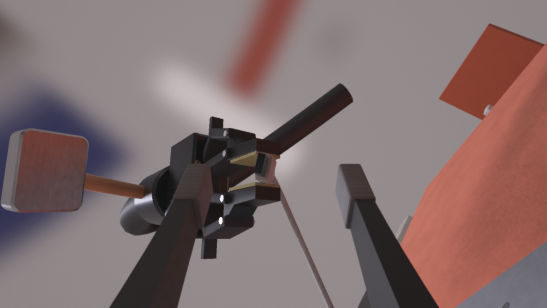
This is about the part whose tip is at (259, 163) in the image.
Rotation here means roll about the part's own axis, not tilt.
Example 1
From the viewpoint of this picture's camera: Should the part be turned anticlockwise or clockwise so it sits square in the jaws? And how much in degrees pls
Anticlockwise, 12°
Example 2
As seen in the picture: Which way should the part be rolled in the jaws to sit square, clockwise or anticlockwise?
Anticlockwise
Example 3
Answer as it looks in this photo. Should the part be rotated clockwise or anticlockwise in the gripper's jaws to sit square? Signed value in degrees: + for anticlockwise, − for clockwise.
12
